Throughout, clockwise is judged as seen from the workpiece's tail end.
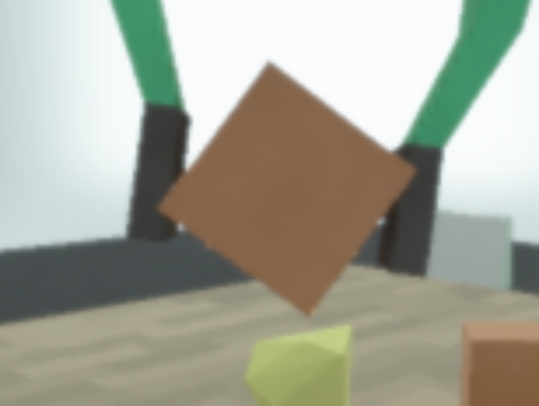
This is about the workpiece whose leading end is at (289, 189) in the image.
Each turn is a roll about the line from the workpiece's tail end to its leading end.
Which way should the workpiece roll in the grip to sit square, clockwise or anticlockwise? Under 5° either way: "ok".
clockwise
